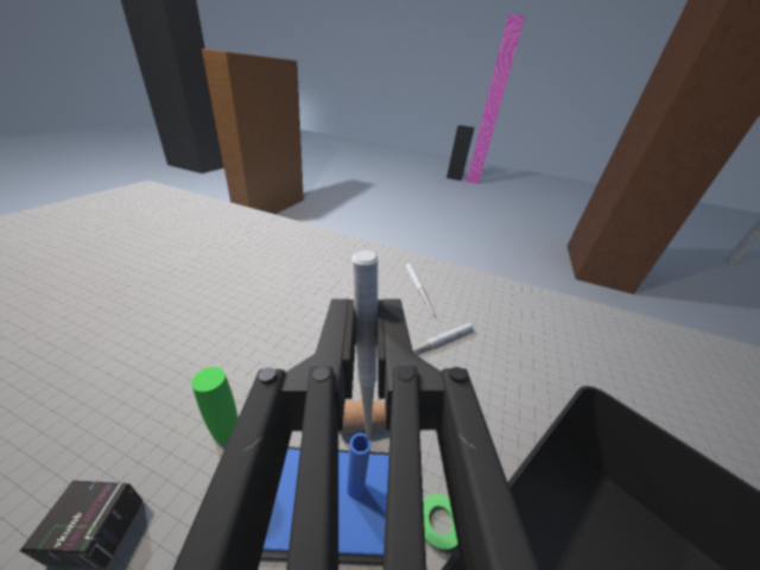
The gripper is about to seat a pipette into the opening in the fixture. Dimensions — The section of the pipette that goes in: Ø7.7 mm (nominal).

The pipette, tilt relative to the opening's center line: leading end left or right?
right
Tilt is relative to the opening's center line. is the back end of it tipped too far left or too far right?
left
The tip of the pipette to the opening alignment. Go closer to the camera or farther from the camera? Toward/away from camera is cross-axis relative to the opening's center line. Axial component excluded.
farther
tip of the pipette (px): (368, 440)
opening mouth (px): (360, 443)
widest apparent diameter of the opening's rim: 17 px
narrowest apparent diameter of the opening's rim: 17 px
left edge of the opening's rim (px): (352, 442)
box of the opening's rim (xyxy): [352, 435, 369, 452]
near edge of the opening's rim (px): (359, 452)
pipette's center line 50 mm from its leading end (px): (367, 383)
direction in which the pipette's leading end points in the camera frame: [-0.01, 0.82, 0.57]
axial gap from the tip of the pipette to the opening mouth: 11.7 mm
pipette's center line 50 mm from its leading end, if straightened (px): (376, 383)
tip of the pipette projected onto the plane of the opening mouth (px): (366, 450)
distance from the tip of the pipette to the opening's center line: 5.7 mm
